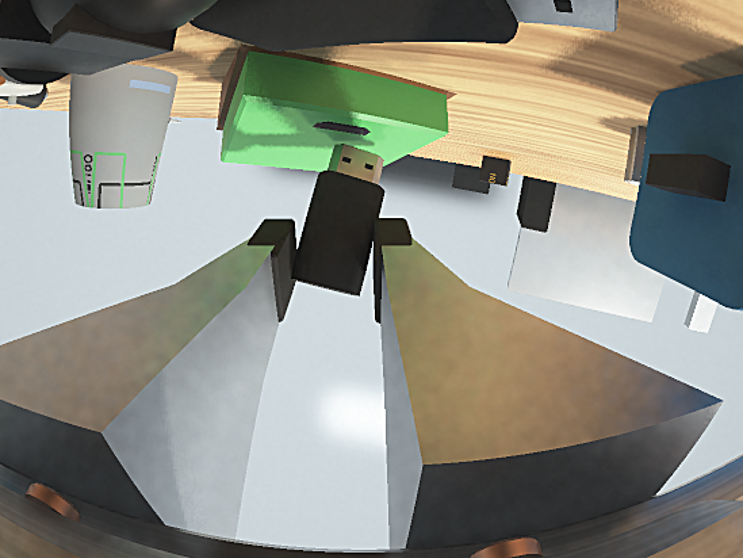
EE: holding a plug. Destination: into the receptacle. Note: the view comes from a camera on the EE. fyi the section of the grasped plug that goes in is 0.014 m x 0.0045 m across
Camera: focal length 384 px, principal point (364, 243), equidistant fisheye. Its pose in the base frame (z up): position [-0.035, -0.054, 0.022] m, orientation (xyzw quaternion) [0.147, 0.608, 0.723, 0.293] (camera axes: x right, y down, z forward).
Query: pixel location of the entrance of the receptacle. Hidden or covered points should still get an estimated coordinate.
(343, 128)
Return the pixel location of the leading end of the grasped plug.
(359, 151)
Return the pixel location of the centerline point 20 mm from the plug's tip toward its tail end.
(341, 221)
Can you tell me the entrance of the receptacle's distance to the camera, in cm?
9.6 cm
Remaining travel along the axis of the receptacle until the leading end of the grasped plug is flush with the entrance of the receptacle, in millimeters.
2.9 mm
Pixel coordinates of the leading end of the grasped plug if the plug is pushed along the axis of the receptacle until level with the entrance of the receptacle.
(359, 141)
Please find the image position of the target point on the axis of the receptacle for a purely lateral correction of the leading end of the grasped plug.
(343, 138)
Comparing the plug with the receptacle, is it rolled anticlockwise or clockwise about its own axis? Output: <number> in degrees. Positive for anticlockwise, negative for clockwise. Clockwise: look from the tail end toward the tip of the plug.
13
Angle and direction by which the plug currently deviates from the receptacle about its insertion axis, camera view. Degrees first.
13° counterclockwise
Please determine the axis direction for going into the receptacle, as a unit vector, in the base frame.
[0.29, 0.15, -0.95]
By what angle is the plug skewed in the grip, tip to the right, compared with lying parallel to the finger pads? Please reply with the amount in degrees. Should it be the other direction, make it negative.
13
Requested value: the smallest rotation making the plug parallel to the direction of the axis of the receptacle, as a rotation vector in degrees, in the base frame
[-12, -7, -5]
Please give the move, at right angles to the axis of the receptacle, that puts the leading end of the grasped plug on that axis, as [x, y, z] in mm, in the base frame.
[-2.6, -10.4, -2.4]
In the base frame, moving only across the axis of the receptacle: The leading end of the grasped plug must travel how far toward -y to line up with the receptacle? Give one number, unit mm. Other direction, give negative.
10.4
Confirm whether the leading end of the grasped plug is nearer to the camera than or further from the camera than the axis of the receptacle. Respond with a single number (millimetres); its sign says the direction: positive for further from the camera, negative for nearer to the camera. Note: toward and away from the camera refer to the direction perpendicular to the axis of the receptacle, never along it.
10.2
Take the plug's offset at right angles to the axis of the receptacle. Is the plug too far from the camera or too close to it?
Too far from the camera, by 10.2 mm.
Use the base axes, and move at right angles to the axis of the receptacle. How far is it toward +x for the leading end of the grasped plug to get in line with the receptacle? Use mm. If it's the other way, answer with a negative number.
-2.6
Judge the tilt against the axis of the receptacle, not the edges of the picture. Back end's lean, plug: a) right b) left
b
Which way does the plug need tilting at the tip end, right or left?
Left
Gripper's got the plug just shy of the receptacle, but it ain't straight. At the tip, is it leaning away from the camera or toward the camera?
Away
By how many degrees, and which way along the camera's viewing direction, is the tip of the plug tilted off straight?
5° away from the camera
